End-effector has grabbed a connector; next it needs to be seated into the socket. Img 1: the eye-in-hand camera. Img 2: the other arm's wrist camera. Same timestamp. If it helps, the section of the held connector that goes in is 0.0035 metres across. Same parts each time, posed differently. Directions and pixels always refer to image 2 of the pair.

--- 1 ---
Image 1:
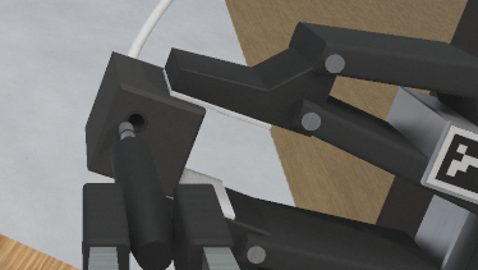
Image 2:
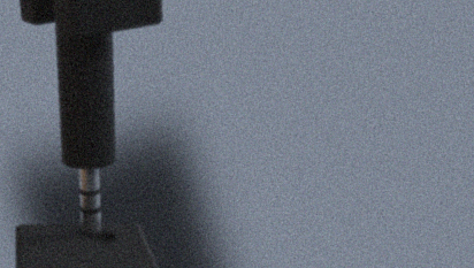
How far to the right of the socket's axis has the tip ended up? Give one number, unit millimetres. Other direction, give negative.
-2.4

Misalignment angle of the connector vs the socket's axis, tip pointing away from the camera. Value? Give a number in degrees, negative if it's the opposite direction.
3

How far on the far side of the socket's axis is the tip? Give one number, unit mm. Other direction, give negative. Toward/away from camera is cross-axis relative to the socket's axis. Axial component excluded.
1.7
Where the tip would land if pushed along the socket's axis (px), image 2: [91, 232]
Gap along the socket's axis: 0.2 mm

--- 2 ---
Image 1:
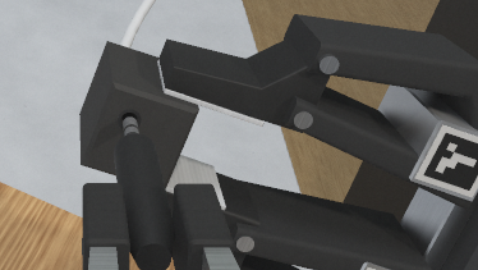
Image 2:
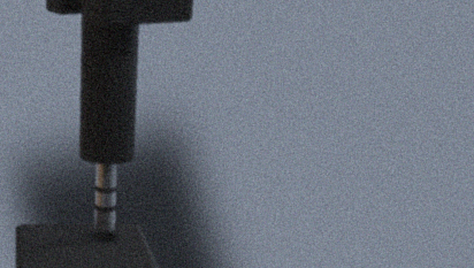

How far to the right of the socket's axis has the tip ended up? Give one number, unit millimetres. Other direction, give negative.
0.0

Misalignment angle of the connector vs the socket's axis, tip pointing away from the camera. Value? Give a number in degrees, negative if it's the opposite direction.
0

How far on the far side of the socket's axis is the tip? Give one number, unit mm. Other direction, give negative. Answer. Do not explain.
0.0
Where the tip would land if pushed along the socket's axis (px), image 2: [104, 237]
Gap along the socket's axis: 1.2 mm

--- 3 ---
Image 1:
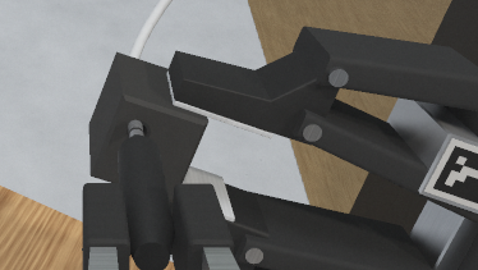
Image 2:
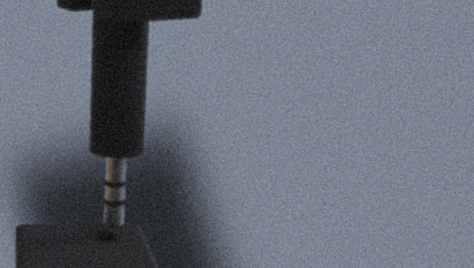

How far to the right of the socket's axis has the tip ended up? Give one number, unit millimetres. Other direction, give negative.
1.6

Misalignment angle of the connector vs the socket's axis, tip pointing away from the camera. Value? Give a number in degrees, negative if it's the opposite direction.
-2

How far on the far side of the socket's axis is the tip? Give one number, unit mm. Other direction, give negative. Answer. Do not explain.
2.1
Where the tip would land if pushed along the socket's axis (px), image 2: [113, 232]
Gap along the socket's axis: 1.5 mm
